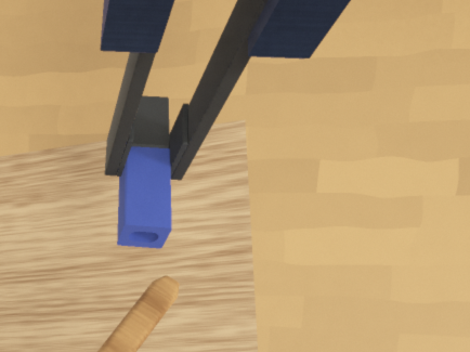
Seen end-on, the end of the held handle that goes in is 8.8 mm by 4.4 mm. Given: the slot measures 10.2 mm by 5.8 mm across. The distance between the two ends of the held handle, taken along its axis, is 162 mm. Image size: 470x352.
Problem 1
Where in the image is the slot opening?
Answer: [143, 237]

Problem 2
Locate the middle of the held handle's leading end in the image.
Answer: [171, 281]

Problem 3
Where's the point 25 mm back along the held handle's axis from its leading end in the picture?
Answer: [126, 339]

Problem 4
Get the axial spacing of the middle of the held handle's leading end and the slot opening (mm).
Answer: 25 mm

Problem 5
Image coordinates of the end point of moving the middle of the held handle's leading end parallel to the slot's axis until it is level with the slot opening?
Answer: [169, 215]

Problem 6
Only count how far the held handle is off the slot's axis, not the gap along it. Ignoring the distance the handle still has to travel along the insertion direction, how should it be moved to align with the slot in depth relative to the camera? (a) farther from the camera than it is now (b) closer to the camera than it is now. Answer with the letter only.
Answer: a

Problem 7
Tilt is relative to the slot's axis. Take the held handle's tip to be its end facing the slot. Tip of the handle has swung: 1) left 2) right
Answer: 2

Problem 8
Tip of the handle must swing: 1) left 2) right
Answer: 1
